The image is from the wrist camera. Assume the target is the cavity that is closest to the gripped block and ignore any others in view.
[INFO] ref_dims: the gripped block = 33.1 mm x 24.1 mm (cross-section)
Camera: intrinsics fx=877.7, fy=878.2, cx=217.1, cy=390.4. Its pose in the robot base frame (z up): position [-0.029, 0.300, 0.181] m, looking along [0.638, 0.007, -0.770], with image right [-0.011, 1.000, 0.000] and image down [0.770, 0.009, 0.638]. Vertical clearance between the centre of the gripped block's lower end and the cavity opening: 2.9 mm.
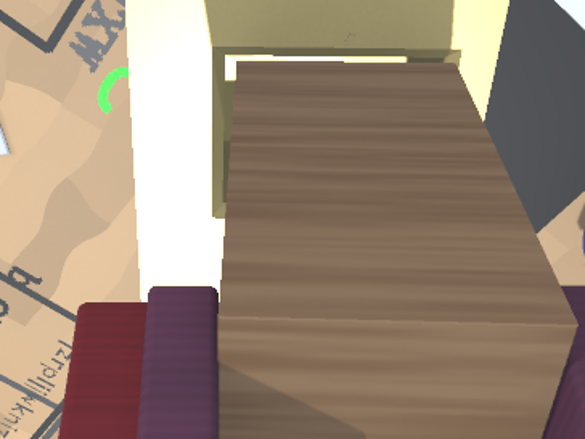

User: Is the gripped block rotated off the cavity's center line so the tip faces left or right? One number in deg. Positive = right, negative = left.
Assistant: 2
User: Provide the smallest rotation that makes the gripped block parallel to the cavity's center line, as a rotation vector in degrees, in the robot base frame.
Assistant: [-2, 0, 0]
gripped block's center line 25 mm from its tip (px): (350, 212)
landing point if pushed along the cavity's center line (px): (336, 129)
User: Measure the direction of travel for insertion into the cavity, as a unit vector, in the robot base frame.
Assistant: [0.00, 0.00, -1.00]
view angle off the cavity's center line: 25 degrees
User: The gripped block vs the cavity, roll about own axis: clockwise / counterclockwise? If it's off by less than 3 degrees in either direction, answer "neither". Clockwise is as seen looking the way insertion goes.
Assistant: neither
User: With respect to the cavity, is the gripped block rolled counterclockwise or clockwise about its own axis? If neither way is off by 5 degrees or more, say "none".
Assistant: none
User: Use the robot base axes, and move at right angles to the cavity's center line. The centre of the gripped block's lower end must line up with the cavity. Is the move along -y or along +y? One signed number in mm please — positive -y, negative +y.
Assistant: 1
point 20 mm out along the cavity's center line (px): (341, 196)
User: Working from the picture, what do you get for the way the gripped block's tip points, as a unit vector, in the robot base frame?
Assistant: [0.00, 0.04, -1.00]
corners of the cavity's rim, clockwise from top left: (225, 59), (447, 62), (421, 210), (222, 208)
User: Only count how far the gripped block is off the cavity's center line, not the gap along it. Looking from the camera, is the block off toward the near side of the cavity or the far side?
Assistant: Near side
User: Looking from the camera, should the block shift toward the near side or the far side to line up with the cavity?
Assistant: Far side
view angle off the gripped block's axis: 24 degrees
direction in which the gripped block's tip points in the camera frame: [0.04, -0.64, 0.77]
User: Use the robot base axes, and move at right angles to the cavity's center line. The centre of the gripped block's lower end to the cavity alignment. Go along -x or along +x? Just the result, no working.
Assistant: +x
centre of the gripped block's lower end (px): (338, 136)
